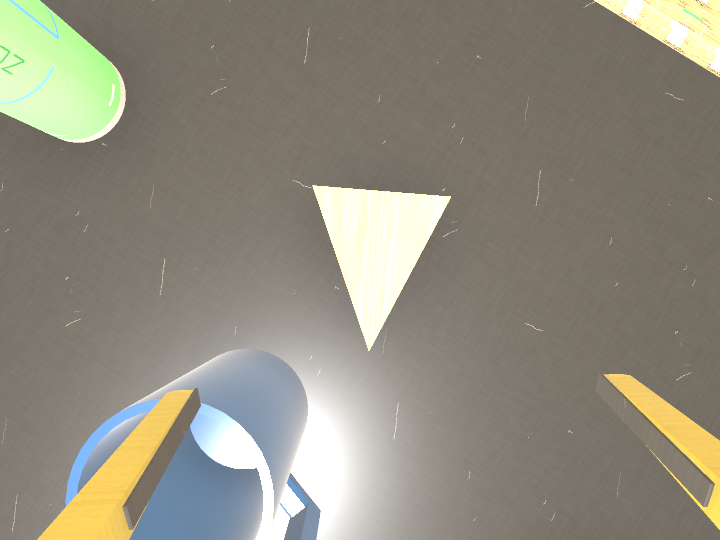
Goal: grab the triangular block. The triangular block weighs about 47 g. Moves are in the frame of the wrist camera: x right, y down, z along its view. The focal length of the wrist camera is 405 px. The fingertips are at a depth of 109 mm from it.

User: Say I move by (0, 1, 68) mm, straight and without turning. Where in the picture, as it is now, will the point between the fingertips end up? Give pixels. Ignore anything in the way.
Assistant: (382, 345)

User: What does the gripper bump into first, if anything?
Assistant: The mug
